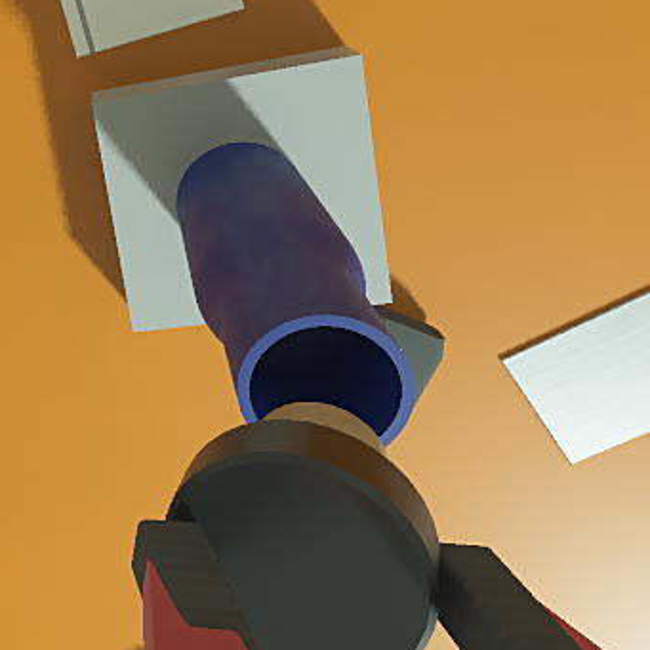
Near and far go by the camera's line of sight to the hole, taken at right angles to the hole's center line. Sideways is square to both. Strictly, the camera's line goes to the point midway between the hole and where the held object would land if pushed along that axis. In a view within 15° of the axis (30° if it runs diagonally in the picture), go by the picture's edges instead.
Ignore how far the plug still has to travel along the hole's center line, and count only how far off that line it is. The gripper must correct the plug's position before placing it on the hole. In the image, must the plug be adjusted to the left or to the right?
To the right
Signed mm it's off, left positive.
5 mm
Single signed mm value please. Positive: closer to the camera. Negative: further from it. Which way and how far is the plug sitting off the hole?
-2
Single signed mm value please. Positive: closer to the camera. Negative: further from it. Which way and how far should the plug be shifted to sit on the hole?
2
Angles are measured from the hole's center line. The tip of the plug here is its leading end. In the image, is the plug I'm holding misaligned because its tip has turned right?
Yes
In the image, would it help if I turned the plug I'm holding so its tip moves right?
No
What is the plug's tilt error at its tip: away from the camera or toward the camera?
The tip is off by 8° away from the camera.
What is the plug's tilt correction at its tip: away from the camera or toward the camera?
The tip needs 8° toward the camera.
